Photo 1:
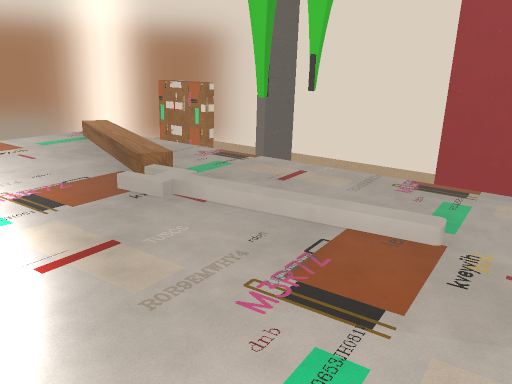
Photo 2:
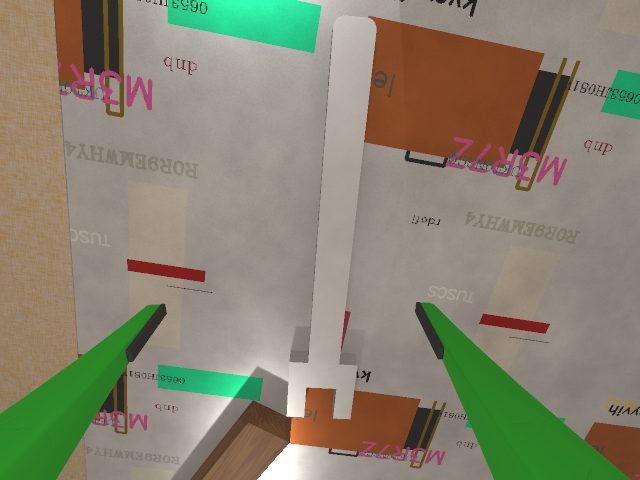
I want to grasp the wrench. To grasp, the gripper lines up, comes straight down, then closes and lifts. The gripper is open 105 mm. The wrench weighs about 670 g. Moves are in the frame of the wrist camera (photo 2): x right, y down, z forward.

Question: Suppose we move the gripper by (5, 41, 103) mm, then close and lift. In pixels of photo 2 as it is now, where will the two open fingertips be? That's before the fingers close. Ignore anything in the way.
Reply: (235, 339) and (383, 337)

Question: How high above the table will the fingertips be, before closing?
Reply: 5 mm

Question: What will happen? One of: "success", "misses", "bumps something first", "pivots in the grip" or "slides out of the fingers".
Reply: pivots in the grip
